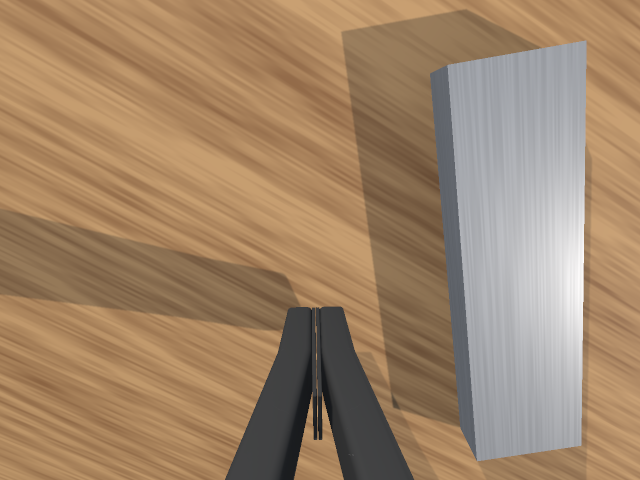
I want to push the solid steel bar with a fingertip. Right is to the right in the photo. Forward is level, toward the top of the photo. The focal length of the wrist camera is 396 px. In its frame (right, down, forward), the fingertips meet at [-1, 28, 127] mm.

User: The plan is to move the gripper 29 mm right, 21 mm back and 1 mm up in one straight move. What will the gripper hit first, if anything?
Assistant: Nothing

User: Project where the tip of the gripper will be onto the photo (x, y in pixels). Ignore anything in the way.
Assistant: [403, 386]

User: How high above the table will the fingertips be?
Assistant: 9 mm

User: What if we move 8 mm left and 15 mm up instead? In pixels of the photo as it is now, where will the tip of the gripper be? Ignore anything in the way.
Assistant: [288, 355]
